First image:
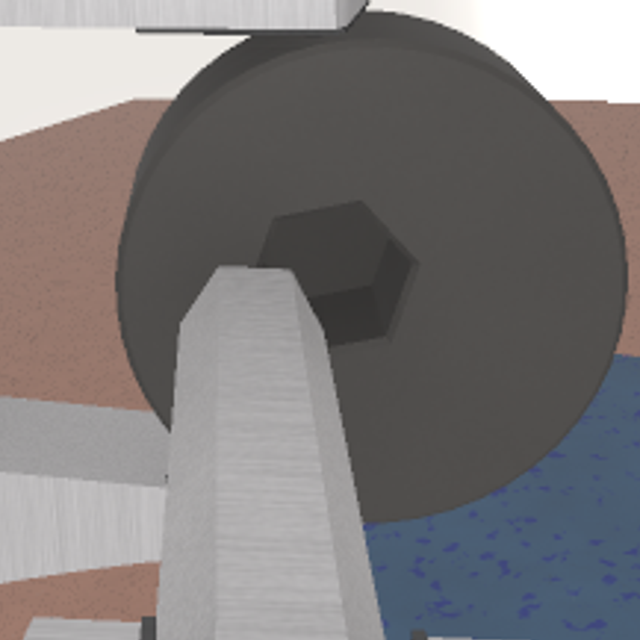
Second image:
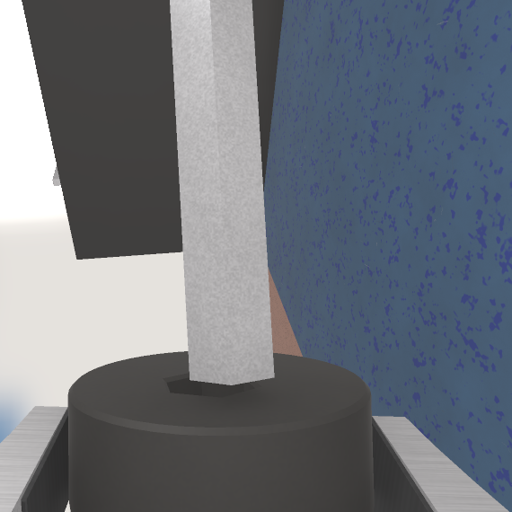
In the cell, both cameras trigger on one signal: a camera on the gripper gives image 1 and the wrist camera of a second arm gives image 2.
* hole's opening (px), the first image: (332, 281)
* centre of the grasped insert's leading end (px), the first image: (251, 327)
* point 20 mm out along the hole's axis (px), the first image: (345, 350)
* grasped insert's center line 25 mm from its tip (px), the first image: (257, 417)
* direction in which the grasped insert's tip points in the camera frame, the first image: [0.02, -0.17, 0.98]
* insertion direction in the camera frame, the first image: [0.03, -0.21, 0.98]
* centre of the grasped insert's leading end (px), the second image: (231, 373)
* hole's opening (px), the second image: (210, 382)
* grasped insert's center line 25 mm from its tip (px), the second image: (223, 230)
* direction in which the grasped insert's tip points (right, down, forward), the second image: [0.05, 1.00, -0.04]
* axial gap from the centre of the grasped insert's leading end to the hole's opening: 4.0 mm
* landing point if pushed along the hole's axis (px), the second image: (232, 396)
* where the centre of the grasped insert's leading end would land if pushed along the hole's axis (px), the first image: (251, 314)
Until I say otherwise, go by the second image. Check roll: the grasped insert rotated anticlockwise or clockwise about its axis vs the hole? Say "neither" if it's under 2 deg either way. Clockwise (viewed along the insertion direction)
clockwise
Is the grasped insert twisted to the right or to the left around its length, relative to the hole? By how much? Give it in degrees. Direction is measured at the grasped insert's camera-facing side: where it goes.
15 deg left
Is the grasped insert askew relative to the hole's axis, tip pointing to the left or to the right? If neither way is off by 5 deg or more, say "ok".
ok
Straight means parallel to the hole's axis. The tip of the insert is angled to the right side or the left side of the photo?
It is angled to the right side.
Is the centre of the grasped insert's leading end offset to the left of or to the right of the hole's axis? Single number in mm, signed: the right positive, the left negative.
4.1
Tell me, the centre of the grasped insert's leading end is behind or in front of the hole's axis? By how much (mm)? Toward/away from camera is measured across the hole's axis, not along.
9.3 mm in front
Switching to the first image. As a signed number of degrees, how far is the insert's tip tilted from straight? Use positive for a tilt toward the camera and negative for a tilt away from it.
-2°
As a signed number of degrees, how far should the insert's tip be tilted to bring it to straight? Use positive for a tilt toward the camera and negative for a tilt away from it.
+2°
